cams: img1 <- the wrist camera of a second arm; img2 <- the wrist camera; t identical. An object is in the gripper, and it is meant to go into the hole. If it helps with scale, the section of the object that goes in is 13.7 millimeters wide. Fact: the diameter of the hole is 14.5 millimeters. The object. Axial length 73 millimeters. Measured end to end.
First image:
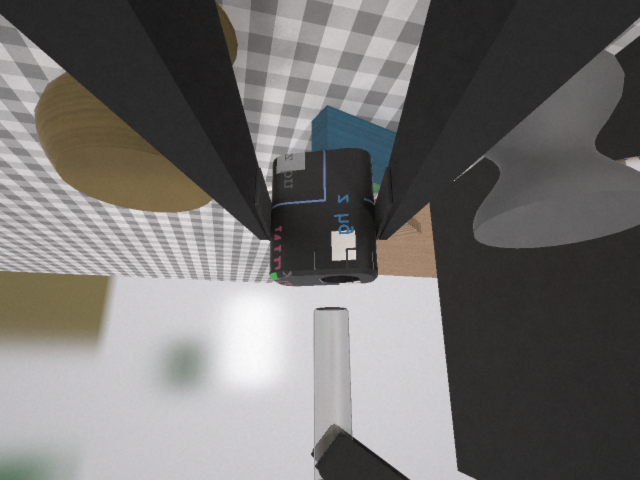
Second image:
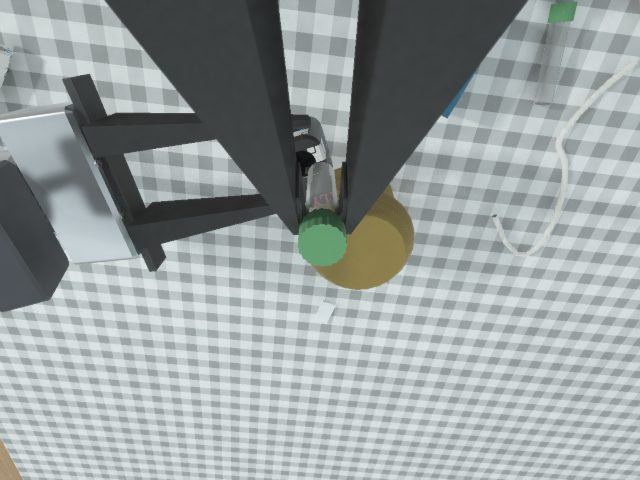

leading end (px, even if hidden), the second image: (321,174)
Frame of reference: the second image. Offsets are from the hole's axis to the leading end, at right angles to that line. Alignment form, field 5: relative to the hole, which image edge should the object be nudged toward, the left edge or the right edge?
Left edge
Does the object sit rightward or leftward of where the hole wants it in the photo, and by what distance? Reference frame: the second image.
Rightward, 9.9 mm
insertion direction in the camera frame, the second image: [0.00, -0.50, 0.87]
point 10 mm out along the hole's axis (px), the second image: (302,170)
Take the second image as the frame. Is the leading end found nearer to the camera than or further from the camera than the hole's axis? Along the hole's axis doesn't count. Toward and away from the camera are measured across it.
further
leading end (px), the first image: (330,308)
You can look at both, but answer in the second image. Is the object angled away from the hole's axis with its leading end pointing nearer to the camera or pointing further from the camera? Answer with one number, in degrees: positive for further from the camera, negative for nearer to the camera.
0
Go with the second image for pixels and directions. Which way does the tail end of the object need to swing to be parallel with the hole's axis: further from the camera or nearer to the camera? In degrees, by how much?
0°
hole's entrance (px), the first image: (340,279)
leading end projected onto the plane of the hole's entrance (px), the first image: (330,284)
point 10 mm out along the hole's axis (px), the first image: (341,306)
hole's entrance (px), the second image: (303,163)
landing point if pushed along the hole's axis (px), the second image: (321,167)
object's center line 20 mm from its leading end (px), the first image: (331,362)
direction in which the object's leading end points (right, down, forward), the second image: [0.00, -0.50, 0.87]
